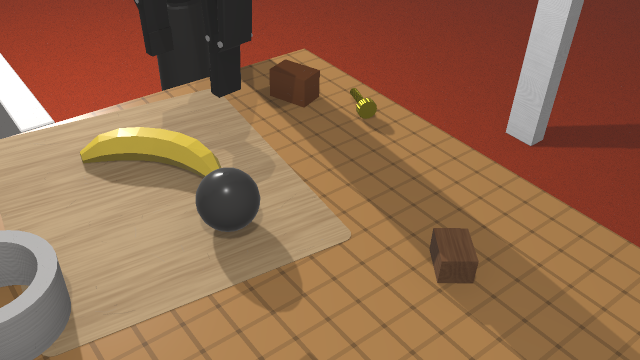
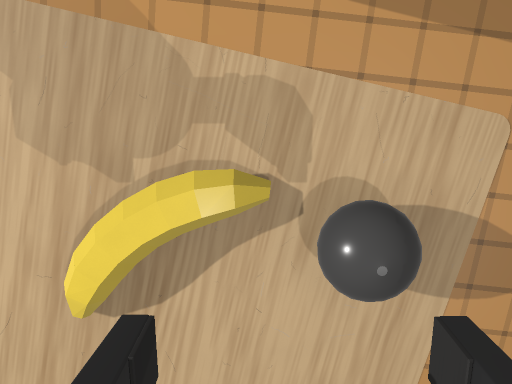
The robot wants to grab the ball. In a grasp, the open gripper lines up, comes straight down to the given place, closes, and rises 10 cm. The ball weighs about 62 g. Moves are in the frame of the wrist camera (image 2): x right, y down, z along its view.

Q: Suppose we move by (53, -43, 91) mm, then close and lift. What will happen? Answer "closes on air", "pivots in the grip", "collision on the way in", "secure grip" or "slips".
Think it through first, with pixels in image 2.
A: Open fingertips: (294, 204) and (456, 204)
Their height above the table: 38 mm
Way in: clear.
The fingers overlap it by 13 mm from their tips.
They meet a corner or a slope.
That's too steep for friction to hold.
Answer: slips
